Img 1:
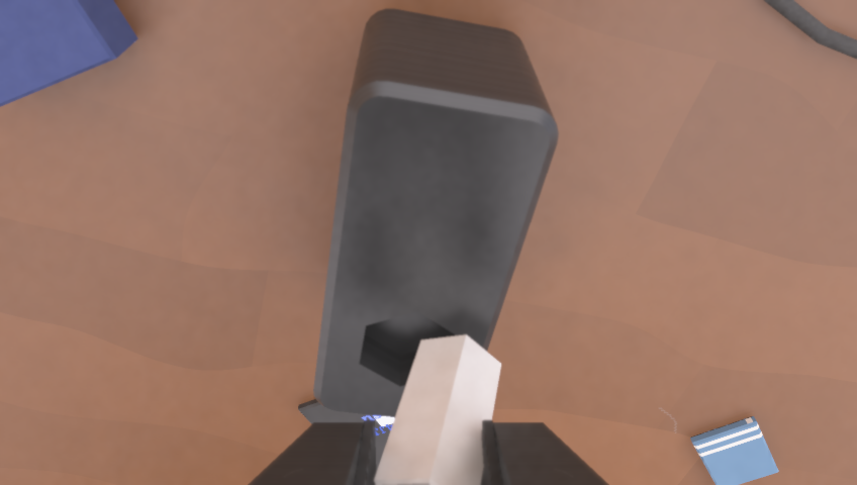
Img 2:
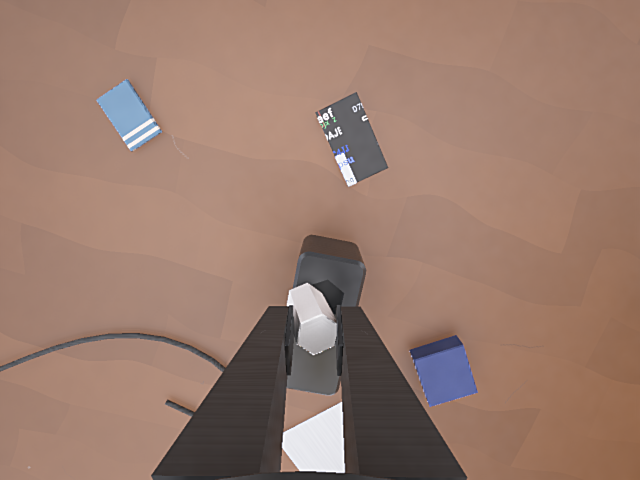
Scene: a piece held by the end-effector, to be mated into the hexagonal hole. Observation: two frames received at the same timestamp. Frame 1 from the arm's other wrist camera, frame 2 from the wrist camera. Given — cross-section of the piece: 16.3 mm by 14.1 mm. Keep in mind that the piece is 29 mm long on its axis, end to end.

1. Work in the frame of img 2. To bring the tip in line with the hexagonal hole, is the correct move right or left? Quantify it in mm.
right, 8.4 mm
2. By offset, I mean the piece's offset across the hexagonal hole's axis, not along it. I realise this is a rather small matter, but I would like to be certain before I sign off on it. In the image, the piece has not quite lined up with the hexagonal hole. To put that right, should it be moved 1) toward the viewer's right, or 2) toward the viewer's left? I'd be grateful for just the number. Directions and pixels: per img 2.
1
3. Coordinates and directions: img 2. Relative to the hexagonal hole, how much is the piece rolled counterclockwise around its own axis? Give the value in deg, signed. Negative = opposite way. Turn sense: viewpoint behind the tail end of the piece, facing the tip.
0
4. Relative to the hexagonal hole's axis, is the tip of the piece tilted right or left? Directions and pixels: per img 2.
left
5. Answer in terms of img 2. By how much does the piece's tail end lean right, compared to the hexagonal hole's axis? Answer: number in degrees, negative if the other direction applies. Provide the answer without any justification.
13
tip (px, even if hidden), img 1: x=456, y=366
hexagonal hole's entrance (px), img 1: x=408, y=350
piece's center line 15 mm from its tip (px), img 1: x=439, y=434
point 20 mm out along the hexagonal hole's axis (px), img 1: x=407, y=446
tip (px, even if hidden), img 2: x=304, y=300
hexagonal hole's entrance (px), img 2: x=323, y=299
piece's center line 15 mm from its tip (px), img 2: x=310, y=316
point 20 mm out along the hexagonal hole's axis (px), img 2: x=323, y=320
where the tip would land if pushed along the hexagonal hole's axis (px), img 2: x=304, y=297
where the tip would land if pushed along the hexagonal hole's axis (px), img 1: x=455, y=353
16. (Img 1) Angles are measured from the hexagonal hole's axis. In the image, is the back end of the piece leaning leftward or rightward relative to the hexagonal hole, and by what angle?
Leftward, 13°
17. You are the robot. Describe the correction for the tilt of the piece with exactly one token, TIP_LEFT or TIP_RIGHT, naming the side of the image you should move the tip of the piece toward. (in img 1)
TIP_LEFT
